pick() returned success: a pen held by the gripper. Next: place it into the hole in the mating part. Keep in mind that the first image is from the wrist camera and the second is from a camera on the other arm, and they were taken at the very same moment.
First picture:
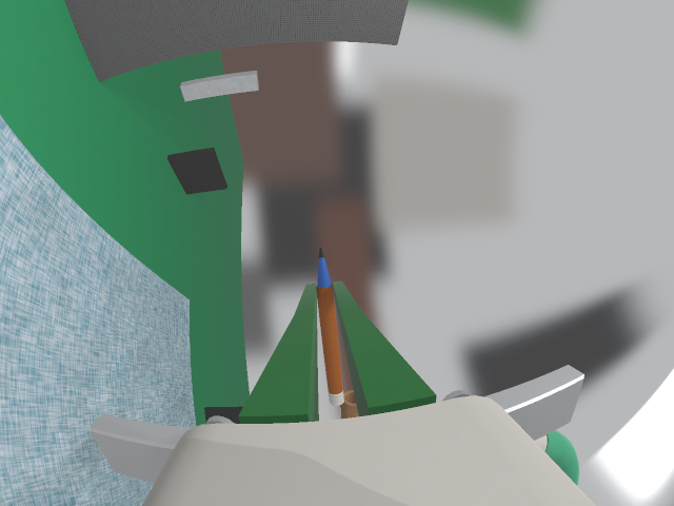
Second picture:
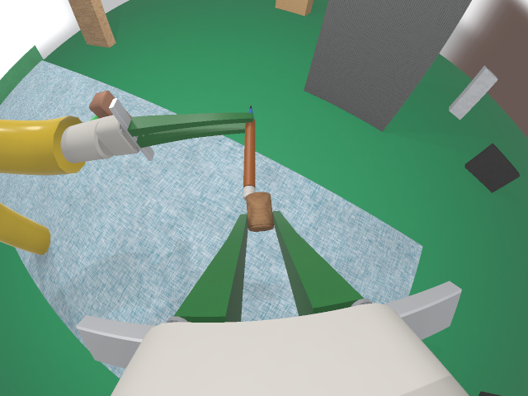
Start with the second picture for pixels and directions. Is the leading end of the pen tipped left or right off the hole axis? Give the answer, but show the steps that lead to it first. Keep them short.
Leading end at (249, 199)
50 mm back along its center line: (249, 145)
If it were straight, that would be at (245, 143)
The difference has a component of 4.5 px right
At about 1.16 px/mm, that's 4.5 / 1.16 = 3.9 mm
Its back end leans asin(3.9 / 50) = 4° that way, so its leading end points left
=> left

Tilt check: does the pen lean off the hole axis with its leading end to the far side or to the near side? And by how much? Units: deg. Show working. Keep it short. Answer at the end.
Leading end at (249, 199)
50 mm back along its center line: (249, 145)
If it were straight, that would be at (245, 143)
The difference has a component of 2.6 px to the far side
At about 0.6 px/mm, that's 2.6 / 0.6 = 4.3 mm
Its back end leans asin(4.3 / 50) = 5° that way, so its leading end points to the near side
=> near side, 5°

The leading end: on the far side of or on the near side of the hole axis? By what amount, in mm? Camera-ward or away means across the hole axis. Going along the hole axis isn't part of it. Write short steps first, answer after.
The second picture: leading end at (249, 199), hole at (258, 195)
The first picture: leading end at (337, 402), hole at (354, 397)
Let g be the gap along the axis, d the offset away from the second picture's camera, and s the offset to the right in the second picture
s ≈ -6.9 mm
In the second picture it looks -2.0 mm out along the axis: 0.95 g - 0.31 d - 0.01 s = -2.0
In the first picture it looks -11.0 mm across the axis (right is positive): -0.99 d - 0.17 s = -11.0
Solving: g = 1.8 mm, d = 12.3 mm
=> far side, 12.3 mm
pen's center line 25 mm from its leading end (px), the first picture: (333, 370)
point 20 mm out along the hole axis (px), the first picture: (355, 373)
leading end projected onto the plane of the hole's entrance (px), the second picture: (249, 201)
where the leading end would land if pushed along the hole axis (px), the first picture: (337, 404)

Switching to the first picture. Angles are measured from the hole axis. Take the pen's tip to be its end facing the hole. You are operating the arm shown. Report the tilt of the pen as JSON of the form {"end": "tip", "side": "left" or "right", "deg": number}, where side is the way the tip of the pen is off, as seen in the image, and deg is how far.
{"end": "tip", "side": "right", "deg": 5}

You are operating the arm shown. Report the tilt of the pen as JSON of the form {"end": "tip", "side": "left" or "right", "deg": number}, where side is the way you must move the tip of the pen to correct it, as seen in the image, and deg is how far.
{"end": "tip", "side": "left", "deg": 5}

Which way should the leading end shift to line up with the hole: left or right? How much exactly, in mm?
right, 11.3 mm

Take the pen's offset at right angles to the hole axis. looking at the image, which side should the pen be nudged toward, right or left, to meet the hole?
right
